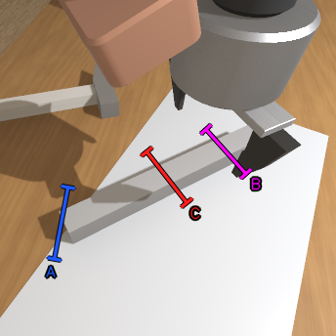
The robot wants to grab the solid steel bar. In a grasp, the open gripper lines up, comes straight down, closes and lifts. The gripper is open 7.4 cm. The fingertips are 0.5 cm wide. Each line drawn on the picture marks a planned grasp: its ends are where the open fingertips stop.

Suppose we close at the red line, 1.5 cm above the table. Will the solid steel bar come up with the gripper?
Yes.
